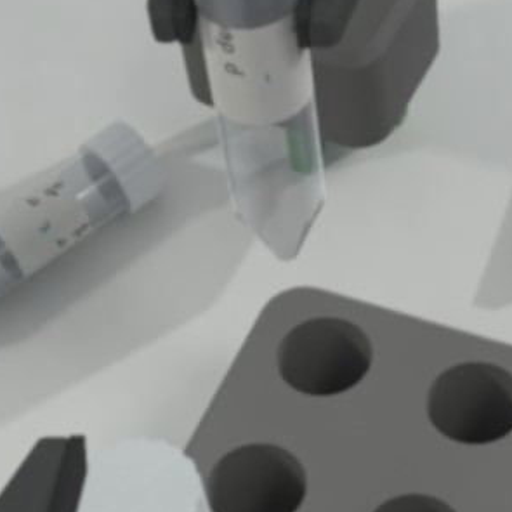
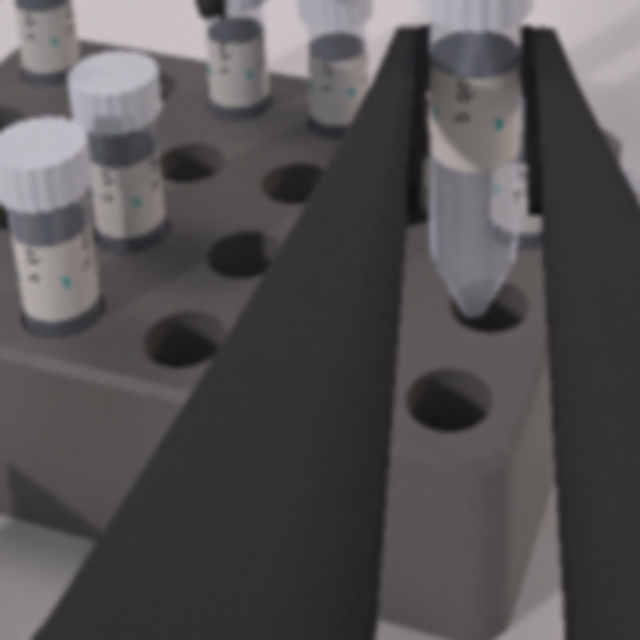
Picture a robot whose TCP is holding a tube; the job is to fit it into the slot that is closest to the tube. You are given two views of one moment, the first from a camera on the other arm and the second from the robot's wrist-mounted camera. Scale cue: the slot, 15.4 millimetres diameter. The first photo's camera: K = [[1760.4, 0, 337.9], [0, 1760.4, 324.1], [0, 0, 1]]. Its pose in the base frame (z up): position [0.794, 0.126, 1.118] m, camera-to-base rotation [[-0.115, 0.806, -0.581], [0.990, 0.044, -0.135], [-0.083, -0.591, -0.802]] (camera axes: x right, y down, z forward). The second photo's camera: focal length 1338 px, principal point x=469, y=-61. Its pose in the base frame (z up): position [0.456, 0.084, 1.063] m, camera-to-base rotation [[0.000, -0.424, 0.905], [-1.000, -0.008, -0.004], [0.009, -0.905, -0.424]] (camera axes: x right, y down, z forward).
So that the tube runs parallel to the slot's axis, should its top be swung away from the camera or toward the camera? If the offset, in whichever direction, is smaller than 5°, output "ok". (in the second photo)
ok
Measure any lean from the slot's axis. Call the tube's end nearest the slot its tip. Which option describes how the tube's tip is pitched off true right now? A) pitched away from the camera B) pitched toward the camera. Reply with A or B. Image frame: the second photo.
A
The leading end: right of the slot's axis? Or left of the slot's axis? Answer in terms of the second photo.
Right
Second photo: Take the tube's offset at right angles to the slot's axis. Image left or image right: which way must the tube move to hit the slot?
Image left
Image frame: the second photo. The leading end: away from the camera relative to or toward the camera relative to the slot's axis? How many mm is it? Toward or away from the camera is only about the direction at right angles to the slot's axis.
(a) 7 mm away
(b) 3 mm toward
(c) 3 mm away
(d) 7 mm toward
b
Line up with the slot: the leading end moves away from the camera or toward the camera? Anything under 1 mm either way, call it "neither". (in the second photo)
Away
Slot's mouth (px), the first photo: x=324, y=356
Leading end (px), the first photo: x=286, y=252
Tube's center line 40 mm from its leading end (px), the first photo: x=257, y=55
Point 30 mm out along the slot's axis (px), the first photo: x=305, y=237
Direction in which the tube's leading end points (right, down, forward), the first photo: [0.07, 0.62, 0.78]
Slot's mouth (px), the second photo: x=449, y=399
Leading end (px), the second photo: x=473, y=310
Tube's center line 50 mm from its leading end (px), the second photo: x=475, y=56
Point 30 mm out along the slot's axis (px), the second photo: x=449, y=262
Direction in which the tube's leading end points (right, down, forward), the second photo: [-0.01, 0.89, 0.46]
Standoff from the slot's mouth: 23 mm
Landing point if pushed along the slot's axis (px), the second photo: x=471, y=412
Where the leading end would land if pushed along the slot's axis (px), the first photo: x=301, y=340
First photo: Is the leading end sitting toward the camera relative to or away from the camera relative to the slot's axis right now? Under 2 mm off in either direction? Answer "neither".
Away
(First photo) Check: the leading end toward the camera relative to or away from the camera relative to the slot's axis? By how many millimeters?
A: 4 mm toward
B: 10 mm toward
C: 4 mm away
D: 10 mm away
C
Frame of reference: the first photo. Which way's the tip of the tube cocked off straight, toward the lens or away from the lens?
Toward
